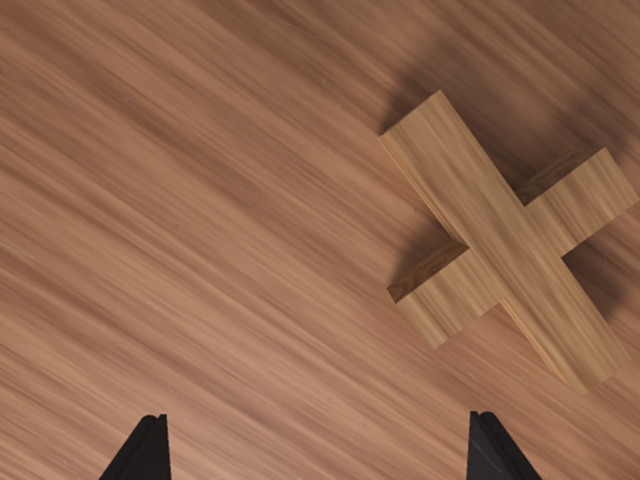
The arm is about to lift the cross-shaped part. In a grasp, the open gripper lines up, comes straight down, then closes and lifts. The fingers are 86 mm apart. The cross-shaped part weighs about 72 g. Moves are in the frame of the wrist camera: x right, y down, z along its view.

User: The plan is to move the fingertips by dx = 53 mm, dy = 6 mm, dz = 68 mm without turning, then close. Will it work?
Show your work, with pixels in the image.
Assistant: Open fingertips: (340, 385) and (529, 383)
Their height above the table: 8 mm
Way in: clear.
Between the pads: nothing. They close 9 mm to the side of it.
Answer: No.

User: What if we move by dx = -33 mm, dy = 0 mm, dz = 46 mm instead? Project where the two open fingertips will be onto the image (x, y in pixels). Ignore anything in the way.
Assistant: (130, 390) and (344, 388)
